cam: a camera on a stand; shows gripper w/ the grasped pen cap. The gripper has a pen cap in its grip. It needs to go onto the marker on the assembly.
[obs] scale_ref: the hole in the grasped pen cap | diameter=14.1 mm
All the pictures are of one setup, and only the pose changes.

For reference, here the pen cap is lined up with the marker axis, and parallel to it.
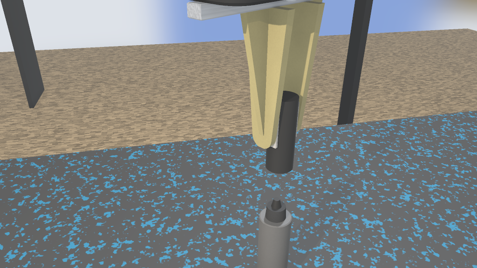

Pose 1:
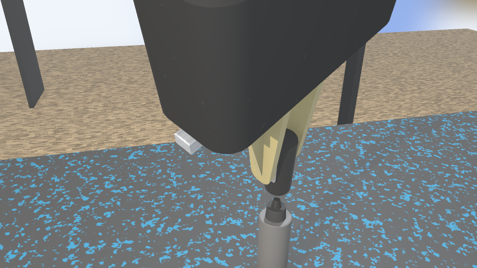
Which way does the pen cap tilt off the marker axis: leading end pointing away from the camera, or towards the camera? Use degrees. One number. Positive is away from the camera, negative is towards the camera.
24

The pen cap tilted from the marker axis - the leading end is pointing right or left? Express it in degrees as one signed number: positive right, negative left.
-1

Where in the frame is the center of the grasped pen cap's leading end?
(277, 184)

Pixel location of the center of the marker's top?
(276, 198)

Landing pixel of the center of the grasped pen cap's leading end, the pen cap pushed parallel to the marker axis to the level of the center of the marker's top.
(276, 197)

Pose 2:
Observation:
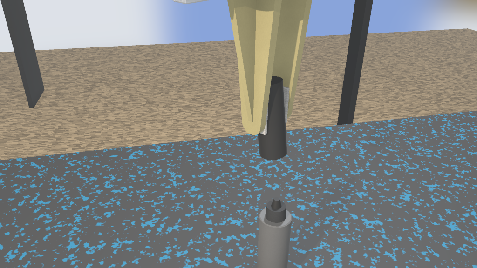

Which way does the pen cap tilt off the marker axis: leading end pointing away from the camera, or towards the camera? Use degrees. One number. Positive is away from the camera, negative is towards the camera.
-2

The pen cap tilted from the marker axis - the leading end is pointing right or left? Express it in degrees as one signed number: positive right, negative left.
7

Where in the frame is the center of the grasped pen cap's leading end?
(273, 153)

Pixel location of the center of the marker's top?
(276, 198)

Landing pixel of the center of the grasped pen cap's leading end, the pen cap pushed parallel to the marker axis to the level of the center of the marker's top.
(270, 195)

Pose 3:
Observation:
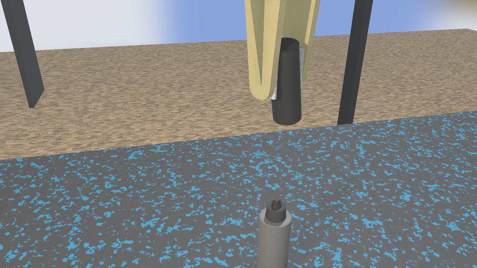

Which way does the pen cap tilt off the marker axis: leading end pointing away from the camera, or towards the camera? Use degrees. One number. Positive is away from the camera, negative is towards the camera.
12

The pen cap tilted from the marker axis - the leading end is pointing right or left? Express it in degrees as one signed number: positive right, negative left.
6

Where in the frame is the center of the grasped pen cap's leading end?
(287, 117)

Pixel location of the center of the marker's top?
(276, 198)

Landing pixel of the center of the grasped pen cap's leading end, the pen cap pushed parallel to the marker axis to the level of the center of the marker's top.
(281, 193)

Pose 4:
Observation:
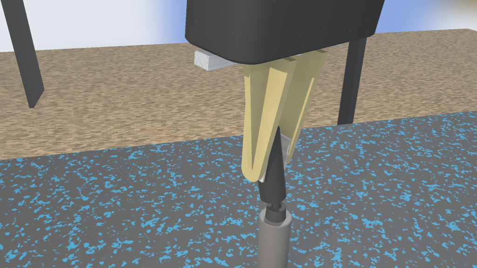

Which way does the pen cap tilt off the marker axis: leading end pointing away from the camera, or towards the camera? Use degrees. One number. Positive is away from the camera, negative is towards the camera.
-2

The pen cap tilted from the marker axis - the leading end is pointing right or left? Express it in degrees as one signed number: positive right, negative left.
9

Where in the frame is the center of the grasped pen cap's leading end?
(273, 196)

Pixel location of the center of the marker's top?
(276, 198)

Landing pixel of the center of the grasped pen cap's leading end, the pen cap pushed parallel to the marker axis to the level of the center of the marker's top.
(272, 202)

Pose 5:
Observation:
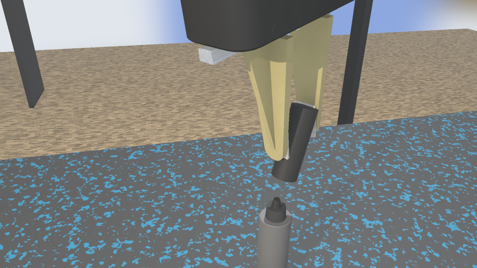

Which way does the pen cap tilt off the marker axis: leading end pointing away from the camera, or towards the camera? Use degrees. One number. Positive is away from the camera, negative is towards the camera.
-15

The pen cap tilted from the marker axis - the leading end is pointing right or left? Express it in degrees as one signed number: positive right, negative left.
-12

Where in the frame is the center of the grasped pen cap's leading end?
(283, 176)

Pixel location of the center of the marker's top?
(276, 198)

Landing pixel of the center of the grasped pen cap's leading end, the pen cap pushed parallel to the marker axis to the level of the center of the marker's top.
(282, 196)
